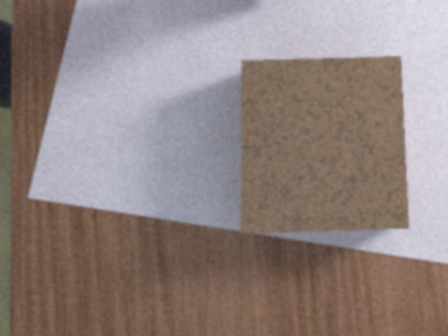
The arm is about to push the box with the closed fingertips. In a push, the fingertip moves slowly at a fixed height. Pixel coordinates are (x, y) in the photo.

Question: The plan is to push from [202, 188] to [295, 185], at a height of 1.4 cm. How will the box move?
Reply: It slides, and turns counterclockwise by about 10° (seen from above).
